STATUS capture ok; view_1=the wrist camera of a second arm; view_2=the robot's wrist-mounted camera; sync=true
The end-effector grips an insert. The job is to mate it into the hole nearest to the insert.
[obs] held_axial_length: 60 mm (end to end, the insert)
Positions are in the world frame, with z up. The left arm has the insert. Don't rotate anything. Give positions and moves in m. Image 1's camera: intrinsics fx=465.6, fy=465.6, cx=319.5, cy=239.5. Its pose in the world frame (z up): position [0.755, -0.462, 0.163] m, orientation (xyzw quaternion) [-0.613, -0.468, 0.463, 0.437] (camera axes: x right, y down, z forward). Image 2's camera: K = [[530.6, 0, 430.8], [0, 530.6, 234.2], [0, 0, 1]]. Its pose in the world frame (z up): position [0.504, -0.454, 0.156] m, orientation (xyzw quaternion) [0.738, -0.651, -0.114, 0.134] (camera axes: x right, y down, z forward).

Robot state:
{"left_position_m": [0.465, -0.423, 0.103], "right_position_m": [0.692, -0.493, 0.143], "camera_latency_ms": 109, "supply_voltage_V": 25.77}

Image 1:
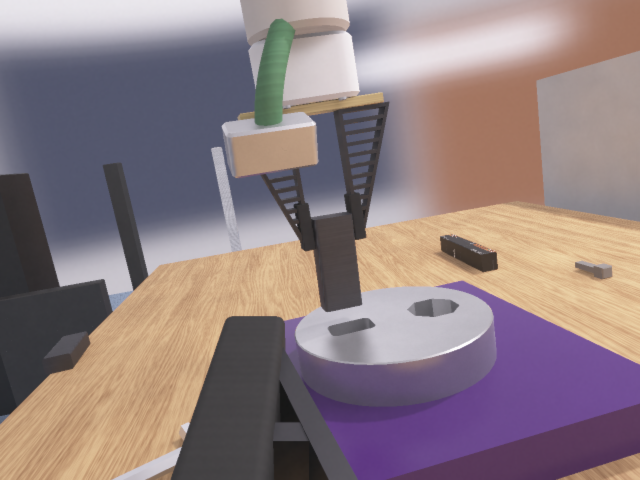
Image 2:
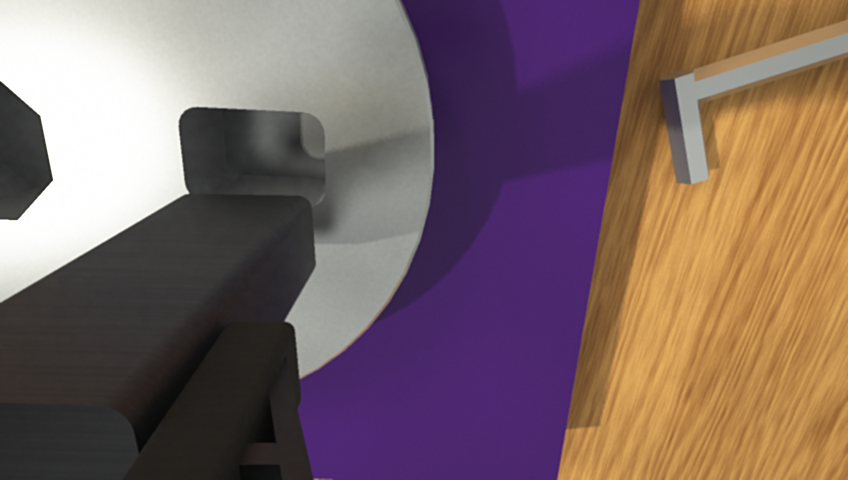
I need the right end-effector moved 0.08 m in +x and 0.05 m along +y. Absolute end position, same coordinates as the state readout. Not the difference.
[0.772, -0.443, 0.143]
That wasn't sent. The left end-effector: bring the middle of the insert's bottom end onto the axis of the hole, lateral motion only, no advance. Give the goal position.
[0.477, -0.421, 0.103]
